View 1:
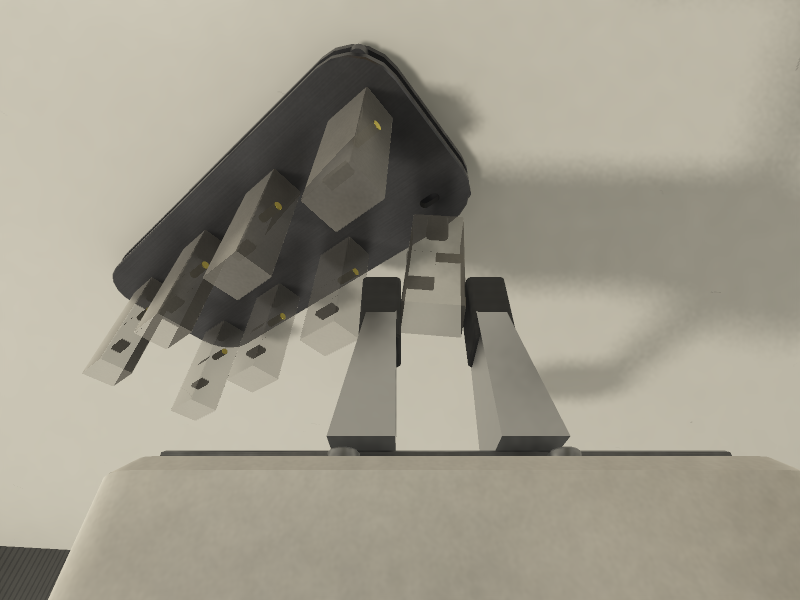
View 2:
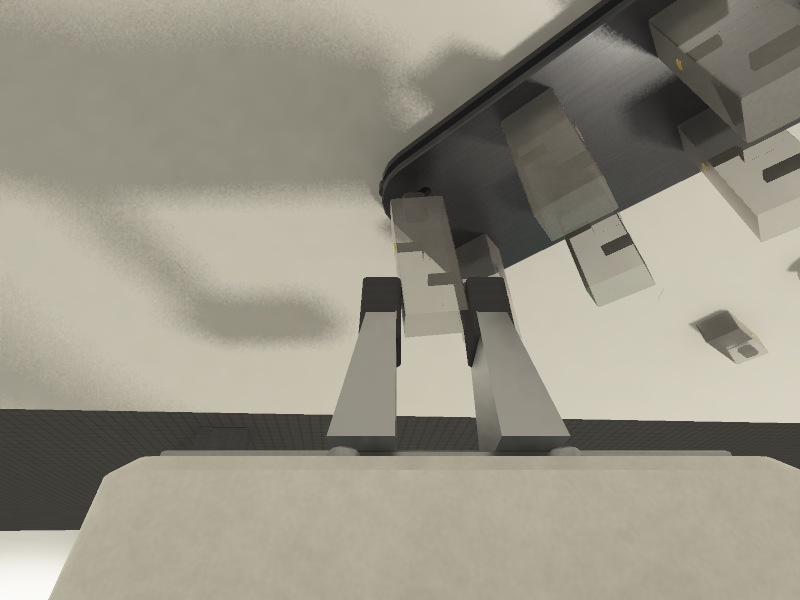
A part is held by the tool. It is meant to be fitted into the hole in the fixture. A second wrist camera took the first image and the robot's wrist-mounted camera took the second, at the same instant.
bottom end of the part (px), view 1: (438, 219)
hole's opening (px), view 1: (429, 200)
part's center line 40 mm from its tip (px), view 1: (433, 302)
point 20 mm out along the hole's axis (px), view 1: (430, 238)
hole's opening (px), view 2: (421, 194)
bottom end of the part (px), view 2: (413, 196)
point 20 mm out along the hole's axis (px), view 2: (425, 236)
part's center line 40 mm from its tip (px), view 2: (432, 303)
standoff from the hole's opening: 6 mm
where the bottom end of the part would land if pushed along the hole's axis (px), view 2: (412, 185)
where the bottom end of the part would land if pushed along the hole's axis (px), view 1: (437, 209)

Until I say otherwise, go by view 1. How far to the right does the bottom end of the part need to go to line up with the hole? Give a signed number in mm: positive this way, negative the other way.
-3

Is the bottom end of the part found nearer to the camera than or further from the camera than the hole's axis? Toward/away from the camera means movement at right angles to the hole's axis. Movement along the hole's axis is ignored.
further

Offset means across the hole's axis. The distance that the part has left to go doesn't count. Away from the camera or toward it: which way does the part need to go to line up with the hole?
toward

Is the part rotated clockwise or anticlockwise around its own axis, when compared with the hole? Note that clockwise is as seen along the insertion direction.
clockwise

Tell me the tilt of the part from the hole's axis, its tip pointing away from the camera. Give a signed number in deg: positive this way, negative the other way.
+5

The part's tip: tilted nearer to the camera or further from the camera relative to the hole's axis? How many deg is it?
further, 5 degrees

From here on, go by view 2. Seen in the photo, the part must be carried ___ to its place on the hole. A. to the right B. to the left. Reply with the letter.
A
